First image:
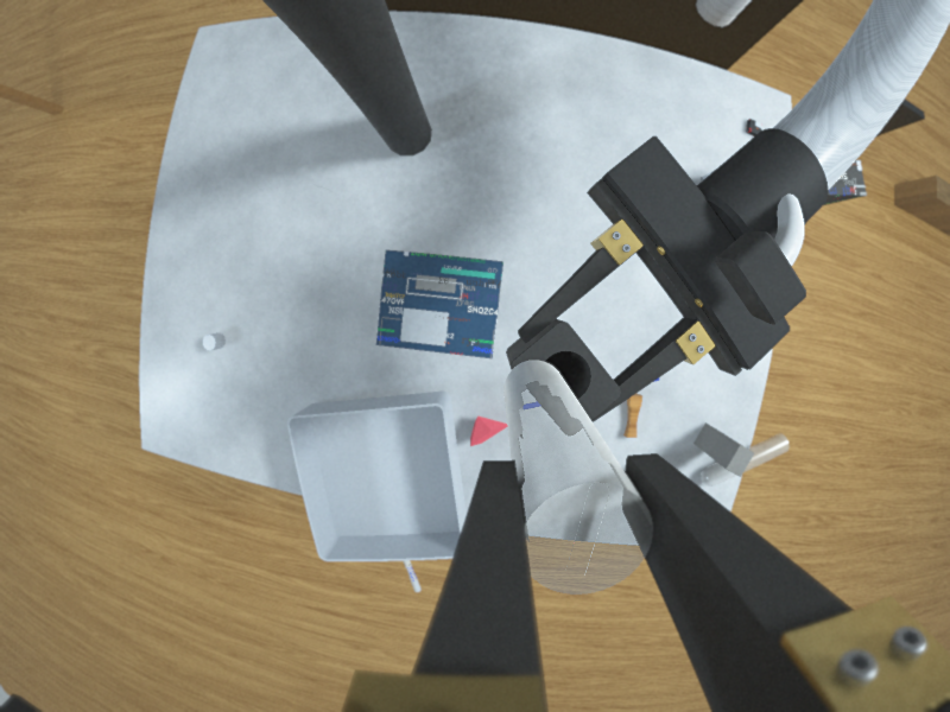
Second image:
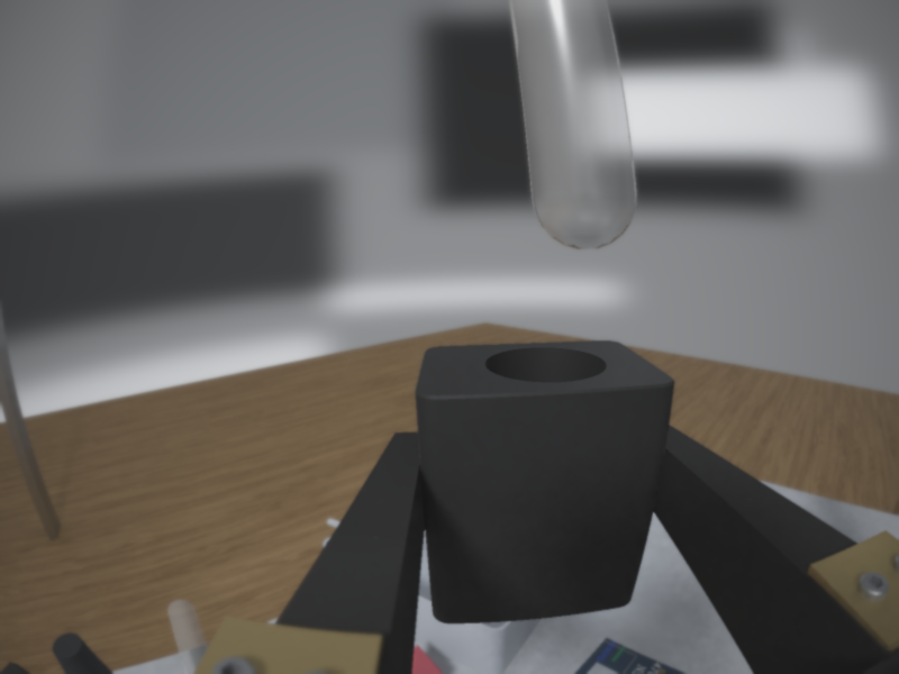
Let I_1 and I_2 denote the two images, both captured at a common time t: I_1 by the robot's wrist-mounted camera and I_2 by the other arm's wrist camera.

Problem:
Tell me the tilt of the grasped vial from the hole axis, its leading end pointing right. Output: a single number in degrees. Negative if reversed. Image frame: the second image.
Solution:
+3
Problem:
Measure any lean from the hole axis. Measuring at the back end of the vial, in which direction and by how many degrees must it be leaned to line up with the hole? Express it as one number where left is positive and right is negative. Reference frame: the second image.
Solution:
-3°
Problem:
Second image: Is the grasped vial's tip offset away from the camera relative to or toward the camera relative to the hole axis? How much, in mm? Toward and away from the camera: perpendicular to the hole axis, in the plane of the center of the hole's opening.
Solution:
away, 16 mm
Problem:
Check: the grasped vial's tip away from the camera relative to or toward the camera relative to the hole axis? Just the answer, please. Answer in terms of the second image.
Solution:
away
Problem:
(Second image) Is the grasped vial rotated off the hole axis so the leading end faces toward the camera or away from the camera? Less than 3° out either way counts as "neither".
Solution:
neither
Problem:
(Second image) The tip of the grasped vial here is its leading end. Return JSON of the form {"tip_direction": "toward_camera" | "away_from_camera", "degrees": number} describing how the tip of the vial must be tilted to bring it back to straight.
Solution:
{"tip_direction": "away_from_camera", "degrees": 2}
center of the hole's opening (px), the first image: [565, 377]
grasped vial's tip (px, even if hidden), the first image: [531, 383]
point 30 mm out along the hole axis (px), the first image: [577, 389]
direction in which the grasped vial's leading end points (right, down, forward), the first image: [0.03, -0.18, 0.98]
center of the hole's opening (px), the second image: [545, 362]
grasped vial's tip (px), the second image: [588, 249]
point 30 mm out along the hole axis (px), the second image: [545, 215]
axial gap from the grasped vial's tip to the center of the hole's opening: 23 mm
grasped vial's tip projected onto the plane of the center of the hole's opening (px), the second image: [586, 345]
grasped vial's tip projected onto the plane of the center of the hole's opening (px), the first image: [527, 374]
